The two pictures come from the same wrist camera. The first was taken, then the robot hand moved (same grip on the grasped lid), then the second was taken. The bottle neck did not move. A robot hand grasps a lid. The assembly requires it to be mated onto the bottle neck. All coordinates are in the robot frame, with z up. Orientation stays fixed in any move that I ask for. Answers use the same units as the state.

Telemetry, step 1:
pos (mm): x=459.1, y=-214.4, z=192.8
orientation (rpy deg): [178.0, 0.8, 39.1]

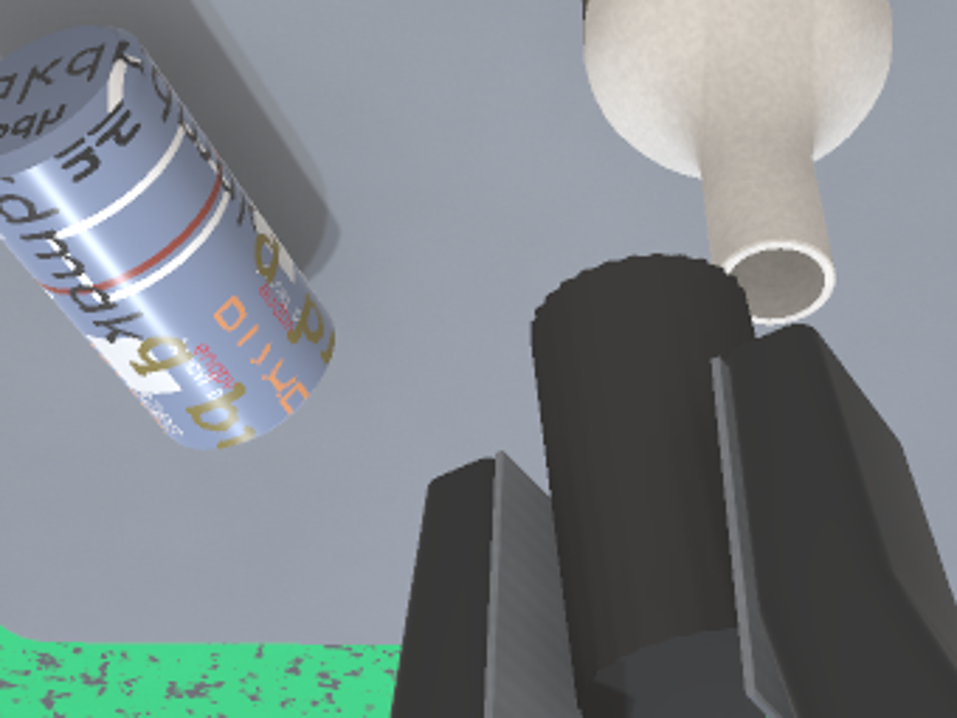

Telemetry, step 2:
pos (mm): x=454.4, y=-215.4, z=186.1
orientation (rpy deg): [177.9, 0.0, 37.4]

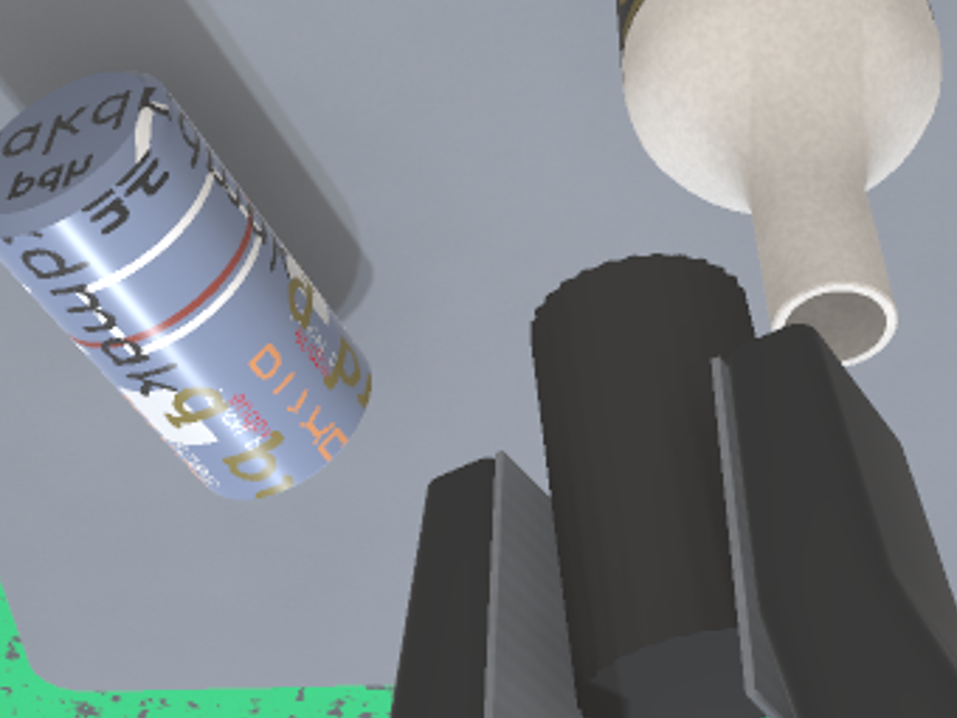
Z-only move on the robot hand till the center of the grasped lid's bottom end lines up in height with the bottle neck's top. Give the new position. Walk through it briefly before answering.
Now at x=454.4, y=-215.4, z=186.1
Move by x=0.0, y=0.0, z=-8.7
x: 454.4 + 0.0 = 454.4
y: -215.4 + 0.0 = -215.4
z: 186.1 - 8.7 = 177.4
Final answer: x=454.4, y=-215.4, z=177.4
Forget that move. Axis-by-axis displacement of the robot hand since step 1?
x=-4.7, y=-1.0, z=-6.7
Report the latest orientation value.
[177.9, 0.0, 37.4]
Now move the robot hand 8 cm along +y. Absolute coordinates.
x=454.4, y=-135.4, z=186.1
